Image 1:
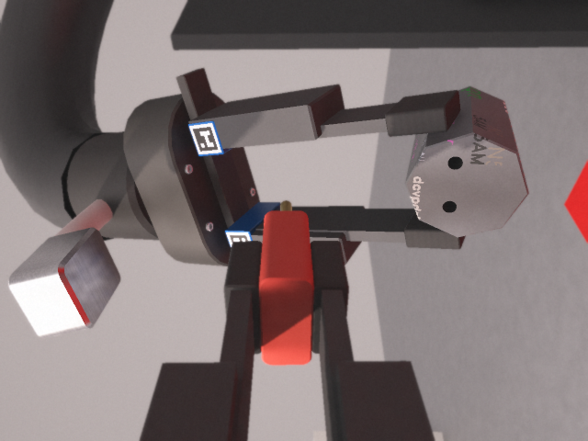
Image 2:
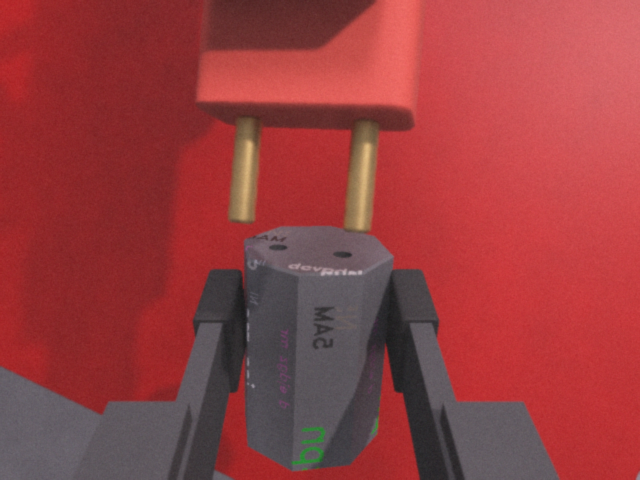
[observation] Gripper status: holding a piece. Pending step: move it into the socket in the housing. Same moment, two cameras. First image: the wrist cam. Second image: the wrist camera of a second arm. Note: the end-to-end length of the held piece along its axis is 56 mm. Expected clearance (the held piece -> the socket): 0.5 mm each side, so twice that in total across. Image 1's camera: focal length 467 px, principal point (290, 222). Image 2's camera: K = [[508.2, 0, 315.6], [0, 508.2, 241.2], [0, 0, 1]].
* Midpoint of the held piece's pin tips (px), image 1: (286, 226)
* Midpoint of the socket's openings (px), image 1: (452, 185)
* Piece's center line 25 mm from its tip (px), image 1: (286, 262)
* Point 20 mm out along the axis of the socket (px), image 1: (451, 210)
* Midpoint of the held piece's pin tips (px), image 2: (297, 227)
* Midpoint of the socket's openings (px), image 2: (309, 250)
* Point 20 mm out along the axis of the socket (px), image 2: (312, 182)
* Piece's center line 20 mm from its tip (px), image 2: (307, 100)
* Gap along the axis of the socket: 25.6 mm
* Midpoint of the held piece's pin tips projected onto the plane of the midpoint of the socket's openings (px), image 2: (292, 368)
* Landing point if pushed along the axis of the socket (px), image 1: (303, 196)

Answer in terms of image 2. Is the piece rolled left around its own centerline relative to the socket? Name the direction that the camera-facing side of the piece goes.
Yes

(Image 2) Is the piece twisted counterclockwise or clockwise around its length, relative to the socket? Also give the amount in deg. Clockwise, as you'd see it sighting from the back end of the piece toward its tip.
3 deg clockwise

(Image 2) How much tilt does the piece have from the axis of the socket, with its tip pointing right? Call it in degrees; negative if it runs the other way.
-3

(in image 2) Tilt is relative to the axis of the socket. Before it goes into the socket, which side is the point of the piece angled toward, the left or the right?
It's angled toward the left.

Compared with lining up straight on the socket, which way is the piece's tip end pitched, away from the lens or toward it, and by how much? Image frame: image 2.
Toward the lens, 18°

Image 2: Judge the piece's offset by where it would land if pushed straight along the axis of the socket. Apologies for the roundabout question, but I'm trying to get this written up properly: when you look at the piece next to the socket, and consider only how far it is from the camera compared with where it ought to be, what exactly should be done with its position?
Move it farther from the camera

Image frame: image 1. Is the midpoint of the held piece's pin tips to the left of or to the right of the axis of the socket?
Left

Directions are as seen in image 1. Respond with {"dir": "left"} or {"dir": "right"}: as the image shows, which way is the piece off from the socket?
{"dir": "left"}
